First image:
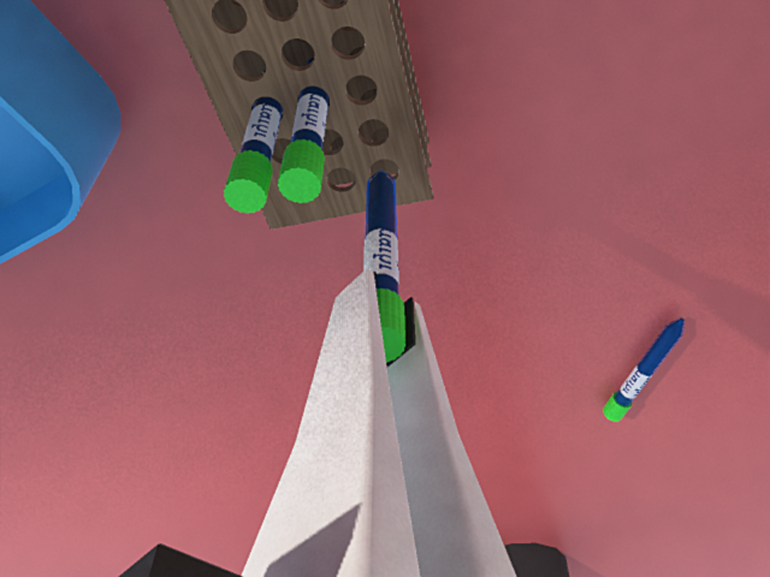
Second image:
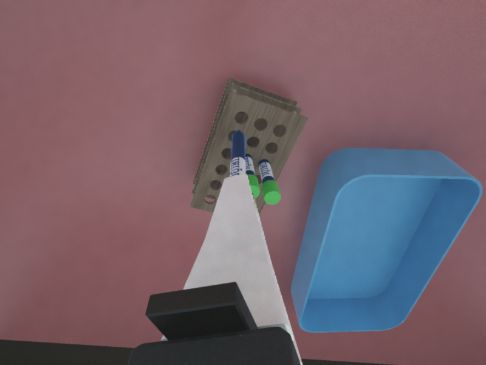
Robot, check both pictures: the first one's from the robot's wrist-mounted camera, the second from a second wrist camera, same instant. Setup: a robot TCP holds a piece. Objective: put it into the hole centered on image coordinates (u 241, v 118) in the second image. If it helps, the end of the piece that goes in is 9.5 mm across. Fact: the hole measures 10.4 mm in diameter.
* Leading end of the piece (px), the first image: (381, 172)
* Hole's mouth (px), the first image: (384, 171)
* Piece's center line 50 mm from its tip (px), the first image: (381, 260)
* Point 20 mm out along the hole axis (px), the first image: (384, 206)
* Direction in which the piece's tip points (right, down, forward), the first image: [0.00, -0.62, 0.78]
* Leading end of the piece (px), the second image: (238, 131)
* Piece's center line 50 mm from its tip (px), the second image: (237, 171)
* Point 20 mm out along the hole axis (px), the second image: (243, 128)
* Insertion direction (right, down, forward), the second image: [-0.07, -0.55, 0.83]
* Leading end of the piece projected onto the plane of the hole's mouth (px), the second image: (237, 125)
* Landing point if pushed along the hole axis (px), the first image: (381, 156)
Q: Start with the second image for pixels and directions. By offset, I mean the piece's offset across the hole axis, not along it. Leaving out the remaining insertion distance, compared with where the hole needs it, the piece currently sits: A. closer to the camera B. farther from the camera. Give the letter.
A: B
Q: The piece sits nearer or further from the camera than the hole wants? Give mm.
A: Further, 5.4 mm.
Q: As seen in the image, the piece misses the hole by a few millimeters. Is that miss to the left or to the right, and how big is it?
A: To the left, 3.5 mm
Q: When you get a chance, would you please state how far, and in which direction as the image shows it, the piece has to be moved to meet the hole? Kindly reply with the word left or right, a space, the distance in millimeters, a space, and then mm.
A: right 3.5 mm
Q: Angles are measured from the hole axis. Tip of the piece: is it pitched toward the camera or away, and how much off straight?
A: Toward, 4°
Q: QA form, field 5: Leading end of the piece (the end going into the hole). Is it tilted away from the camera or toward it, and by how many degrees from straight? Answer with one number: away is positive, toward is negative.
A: -4°
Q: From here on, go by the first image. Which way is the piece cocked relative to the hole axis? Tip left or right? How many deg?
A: 0 deg
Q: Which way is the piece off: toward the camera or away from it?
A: Toward the camera, 6.4 mm.
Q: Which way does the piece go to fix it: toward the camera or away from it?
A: Away from the camera, 6.4 mm.
